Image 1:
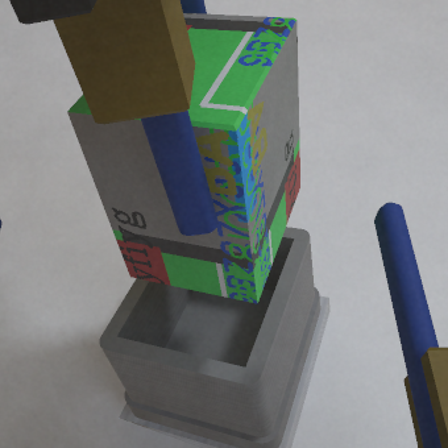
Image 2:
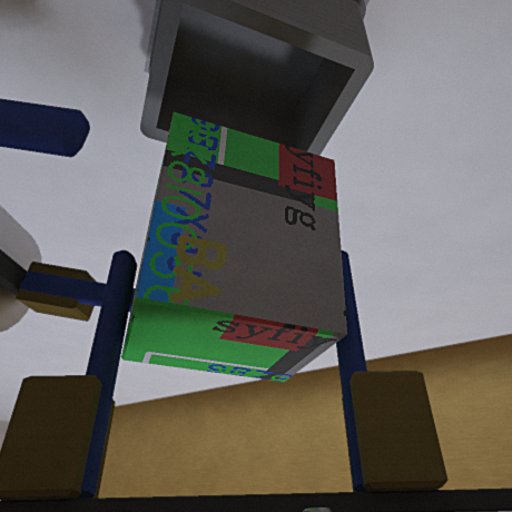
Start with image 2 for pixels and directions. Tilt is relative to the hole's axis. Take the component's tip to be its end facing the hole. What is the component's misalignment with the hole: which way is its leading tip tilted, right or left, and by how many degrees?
Right, 2 degrees
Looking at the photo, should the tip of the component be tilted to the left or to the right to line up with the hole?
To the left.
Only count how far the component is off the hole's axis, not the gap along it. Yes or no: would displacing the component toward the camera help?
Yes
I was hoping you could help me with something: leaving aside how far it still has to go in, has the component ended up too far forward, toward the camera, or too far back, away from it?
back
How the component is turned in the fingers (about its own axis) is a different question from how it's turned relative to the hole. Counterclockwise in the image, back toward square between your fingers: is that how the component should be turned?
Yes
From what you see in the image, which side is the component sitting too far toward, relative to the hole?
The left
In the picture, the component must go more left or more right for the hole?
More right
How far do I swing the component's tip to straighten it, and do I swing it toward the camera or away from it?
3°, away from the camera
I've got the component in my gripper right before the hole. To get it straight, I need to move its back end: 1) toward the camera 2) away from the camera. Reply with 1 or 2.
1
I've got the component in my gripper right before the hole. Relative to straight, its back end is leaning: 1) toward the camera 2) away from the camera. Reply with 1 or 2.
2
